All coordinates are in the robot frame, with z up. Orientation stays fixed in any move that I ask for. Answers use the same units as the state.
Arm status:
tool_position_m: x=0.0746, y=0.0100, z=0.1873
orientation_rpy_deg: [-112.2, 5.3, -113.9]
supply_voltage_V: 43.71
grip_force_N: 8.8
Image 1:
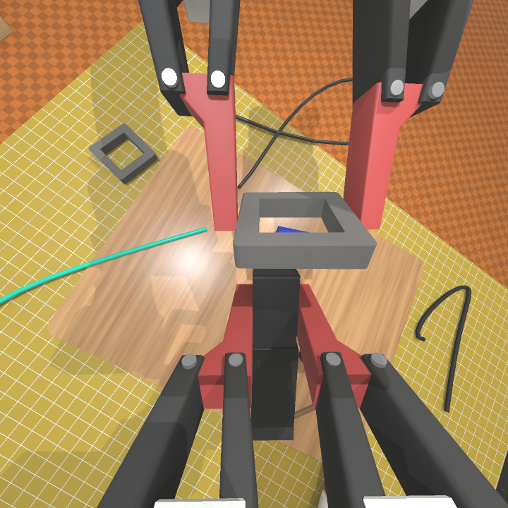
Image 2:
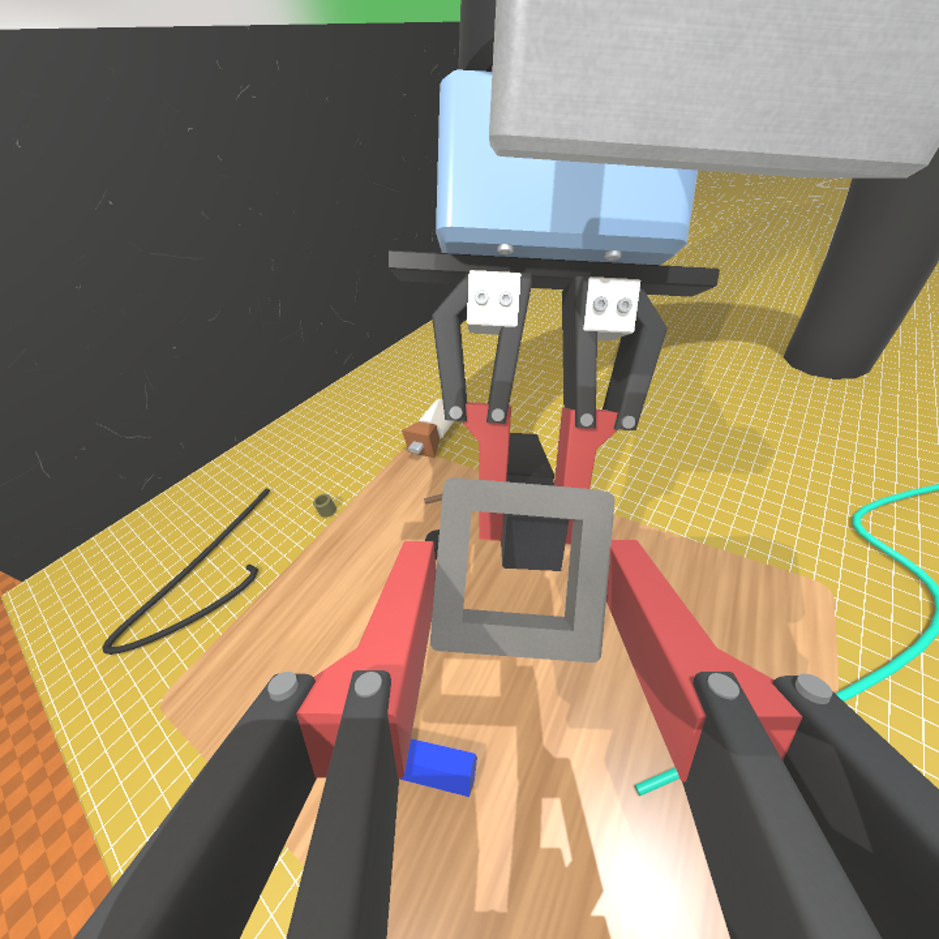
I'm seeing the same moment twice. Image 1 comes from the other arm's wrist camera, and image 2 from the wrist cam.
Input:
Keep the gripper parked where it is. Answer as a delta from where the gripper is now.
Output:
x=0.0000, y=0.0000, z=0.0000

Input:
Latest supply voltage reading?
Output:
43.71 V
